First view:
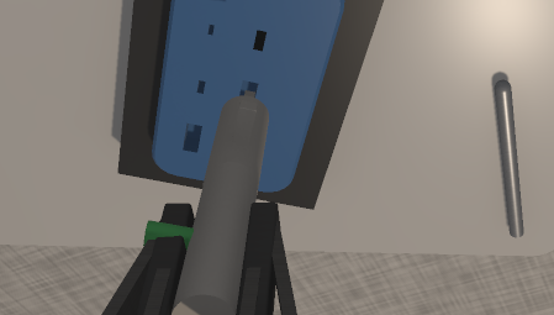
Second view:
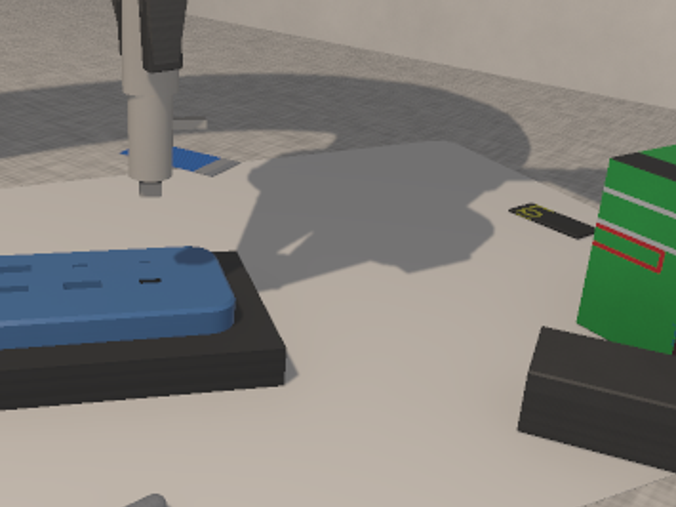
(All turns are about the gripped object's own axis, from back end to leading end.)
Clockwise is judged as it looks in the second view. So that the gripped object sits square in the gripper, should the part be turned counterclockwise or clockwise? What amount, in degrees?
Counterclockwise, 15°
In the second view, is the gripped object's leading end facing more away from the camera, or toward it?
Away
